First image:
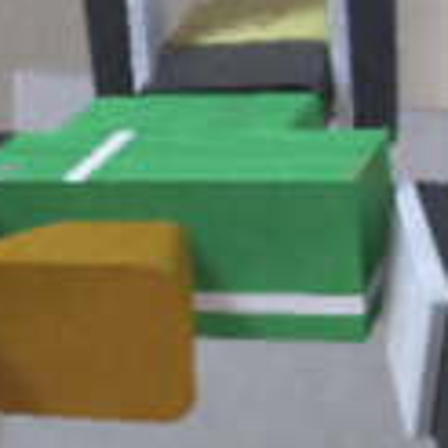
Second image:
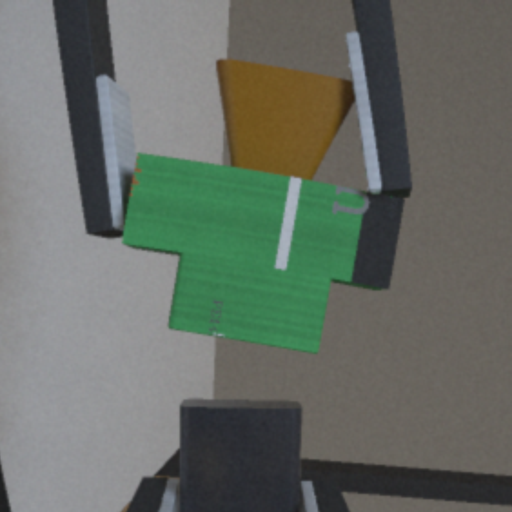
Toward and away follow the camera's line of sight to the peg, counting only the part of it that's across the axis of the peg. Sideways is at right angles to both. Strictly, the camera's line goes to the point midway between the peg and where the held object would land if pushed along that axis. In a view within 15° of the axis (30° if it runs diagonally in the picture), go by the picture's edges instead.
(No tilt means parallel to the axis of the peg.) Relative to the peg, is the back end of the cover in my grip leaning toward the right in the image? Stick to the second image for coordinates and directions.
Yes

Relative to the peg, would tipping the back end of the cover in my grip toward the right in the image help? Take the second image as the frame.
No
